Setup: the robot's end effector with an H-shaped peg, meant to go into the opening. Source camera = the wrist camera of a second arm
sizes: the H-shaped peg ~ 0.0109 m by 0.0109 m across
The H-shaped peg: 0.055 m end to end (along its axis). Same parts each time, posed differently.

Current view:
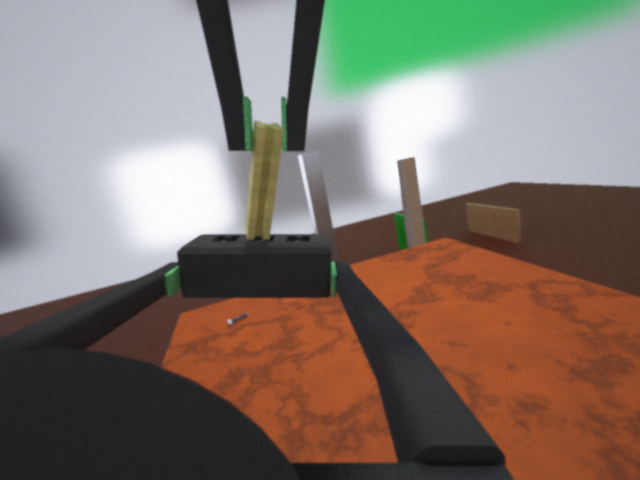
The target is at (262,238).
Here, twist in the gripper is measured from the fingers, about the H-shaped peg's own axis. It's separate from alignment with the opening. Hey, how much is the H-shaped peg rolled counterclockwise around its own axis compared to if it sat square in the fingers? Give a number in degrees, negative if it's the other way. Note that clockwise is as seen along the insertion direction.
13.9

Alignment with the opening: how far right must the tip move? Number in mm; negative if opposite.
3

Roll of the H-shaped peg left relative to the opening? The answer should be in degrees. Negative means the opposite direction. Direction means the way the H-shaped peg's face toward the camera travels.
-18.9

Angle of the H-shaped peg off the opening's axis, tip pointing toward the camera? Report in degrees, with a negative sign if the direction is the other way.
-16.5

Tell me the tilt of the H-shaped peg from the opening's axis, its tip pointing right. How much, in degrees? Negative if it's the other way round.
-7.8

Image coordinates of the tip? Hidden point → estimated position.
(256,234)

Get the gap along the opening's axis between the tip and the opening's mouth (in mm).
4

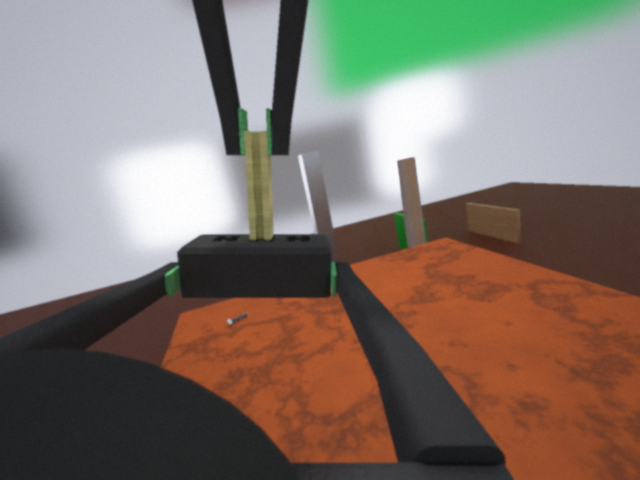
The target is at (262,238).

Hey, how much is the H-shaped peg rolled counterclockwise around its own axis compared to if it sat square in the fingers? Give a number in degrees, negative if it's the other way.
0.0

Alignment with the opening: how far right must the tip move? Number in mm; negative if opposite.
0

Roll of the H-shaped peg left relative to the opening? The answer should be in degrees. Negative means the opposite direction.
0.0

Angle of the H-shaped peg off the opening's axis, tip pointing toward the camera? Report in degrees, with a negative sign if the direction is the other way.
0.0

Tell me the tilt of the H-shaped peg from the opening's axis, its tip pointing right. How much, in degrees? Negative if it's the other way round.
0.0

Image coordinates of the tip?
(262,238)

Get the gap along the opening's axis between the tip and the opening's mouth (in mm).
0

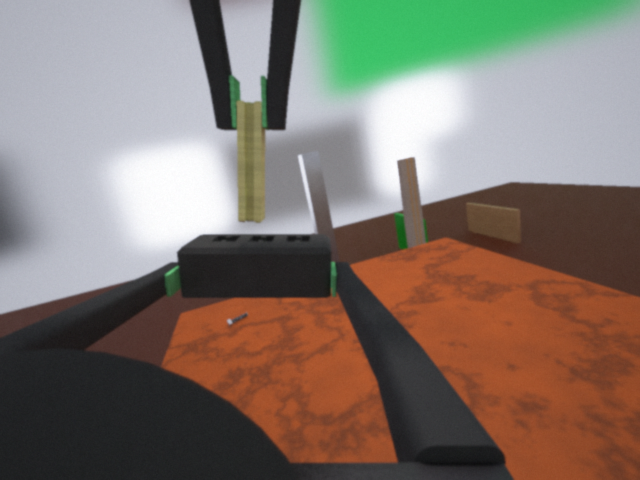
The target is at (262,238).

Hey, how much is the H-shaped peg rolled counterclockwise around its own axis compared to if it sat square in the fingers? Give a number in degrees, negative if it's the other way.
0.0

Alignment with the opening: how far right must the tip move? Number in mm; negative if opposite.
5

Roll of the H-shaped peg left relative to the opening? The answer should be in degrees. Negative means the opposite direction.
-0.3

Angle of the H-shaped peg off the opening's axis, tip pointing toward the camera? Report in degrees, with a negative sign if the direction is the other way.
1.8

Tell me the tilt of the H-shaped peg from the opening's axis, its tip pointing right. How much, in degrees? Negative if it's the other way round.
-2.8

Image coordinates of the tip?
(251,220)

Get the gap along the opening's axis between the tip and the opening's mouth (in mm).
12

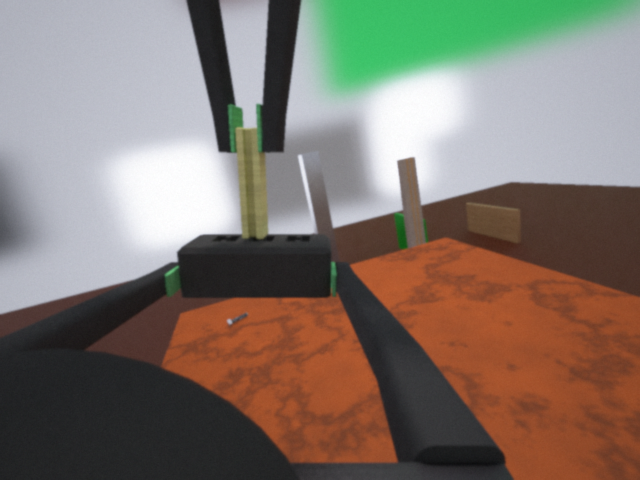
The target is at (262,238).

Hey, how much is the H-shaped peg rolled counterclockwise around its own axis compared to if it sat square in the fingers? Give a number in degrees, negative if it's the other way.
8.2

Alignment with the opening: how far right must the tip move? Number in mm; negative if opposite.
3

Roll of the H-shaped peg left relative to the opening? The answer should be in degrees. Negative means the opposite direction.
6.0

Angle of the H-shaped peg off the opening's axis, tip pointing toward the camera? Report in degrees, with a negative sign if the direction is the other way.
0.0

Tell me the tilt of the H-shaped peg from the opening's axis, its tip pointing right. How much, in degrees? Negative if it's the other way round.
0.0

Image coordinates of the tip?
(255,236)

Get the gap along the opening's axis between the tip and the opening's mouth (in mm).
1

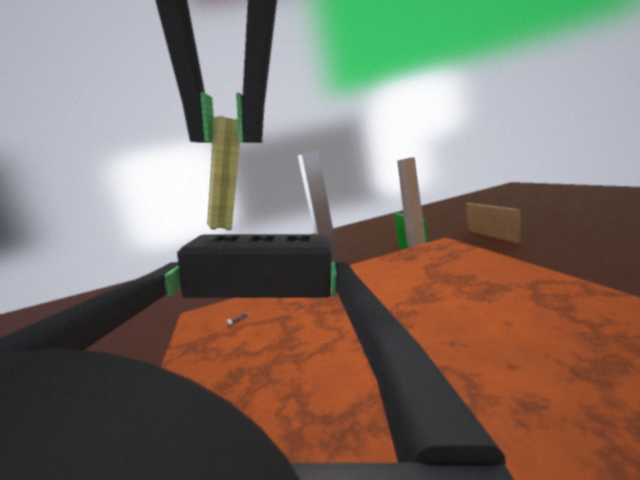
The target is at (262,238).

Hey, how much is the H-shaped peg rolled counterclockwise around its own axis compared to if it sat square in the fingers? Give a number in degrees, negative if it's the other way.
28.9

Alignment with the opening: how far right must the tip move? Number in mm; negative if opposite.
22

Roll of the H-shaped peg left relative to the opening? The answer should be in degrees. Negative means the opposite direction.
-28.8

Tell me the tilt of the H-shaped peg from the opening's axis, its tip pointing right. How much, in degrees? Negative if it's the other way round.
-8.6

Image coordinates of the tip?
(218,227)

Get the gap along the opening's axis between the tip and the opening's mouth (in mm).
7

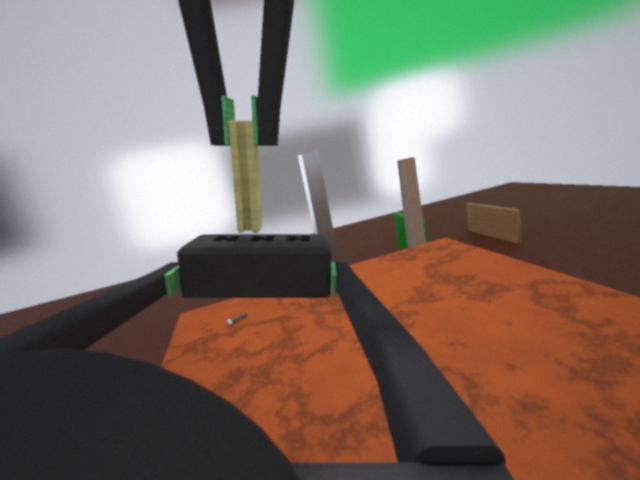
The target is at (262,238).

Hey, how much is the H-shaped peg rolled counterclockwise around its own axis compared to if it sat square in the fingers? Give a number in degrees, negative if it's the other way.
5.5

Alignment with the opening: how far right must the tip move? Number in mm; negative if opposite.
6

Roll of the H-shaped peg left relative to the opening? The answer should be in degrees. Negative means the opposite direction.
0.1

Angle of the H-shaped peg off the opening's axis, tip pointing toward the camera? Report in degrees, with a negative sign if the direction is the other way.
-5.7

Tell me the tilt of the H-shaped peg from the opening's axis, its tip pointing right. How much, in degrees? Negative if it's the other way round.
0.5

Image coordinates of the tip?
(250,229)

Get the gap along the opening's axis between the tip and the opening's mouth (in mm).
5

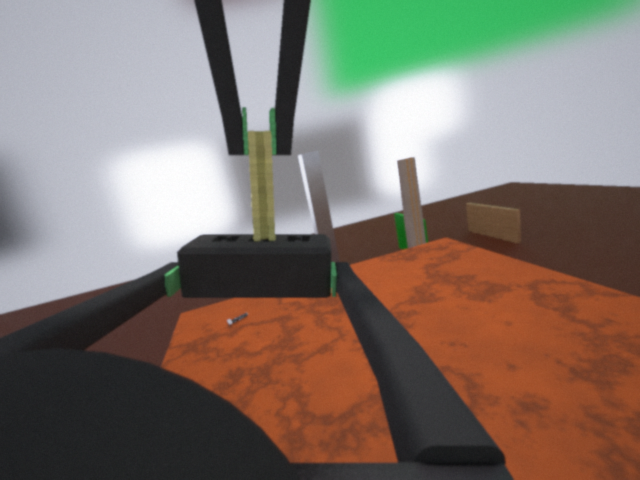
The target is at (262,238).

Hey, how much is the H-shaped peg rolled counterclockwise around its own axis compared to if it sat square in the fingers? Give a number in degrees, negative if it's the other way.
0.0

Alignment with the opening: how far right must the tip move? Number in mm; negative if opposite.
-1

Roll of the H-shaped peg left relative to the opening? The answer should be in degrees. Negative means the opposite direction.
-12.7

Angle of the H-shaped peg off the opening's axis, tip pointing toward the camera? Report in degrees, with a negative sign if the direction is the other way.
0.2

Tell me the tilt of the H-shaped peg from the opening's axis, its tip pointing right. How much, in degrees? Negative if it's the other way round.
0.2

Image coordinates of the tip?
(264,239)

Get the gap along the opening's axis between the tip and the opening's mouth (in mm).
0

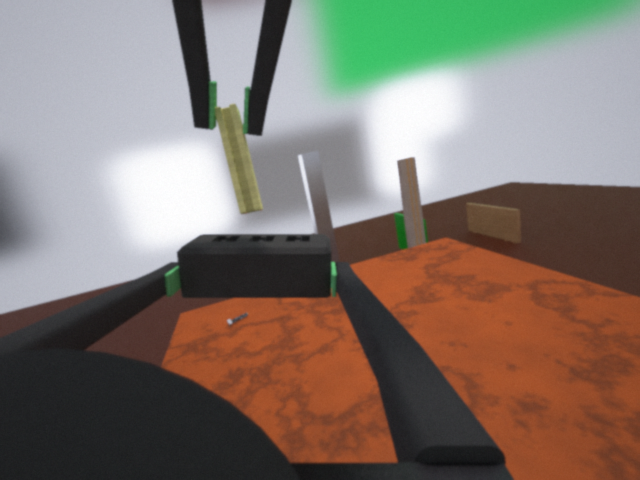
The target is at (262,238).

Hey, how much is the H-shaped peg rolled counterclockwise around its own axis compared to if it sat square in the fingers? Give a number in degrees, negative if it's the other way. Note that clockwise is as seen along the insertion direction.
-6.6

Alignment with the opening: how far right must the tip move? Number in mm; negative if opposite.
5

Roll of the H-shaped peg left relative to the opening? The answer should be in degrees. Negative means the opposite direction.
-5.2

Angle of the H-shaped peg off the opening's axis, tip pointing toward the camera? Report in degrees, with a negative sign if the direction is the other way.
10.5

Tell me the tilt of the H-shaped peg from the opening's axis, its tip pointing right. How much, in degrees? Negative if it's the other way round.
10.7

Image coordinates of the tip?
(252,212)

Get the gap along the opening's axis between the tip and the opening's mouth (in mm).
14
